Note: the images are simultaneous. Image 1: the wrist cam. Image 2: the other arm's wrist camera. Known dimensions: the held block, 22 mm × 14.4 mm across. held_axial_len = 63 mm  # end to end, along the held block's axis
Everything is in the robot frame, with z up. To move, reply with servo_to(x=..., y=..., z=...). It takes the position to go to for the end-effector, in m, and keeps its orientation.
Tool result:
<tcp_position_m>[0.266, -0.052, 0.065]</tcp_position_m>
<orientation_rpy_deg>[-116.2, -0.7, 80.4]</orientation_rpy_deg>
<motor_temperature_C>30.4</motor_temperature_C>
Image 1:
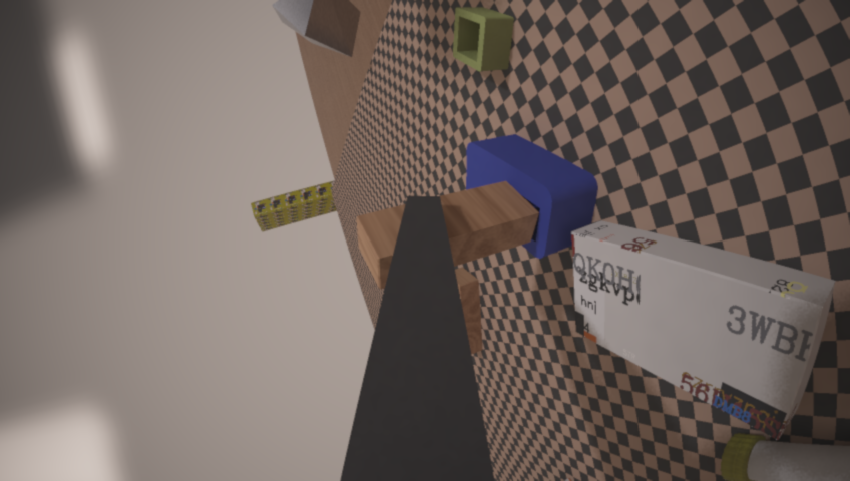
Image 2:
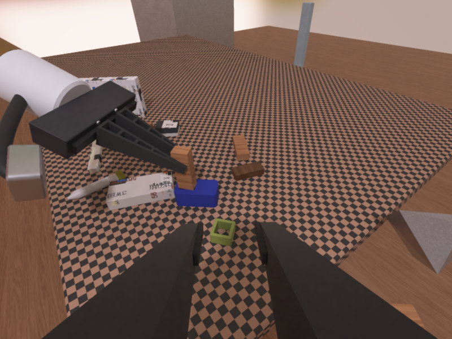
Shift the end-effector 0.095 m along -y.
servo_to(x=0.266, y=-0.147, z=0.065)
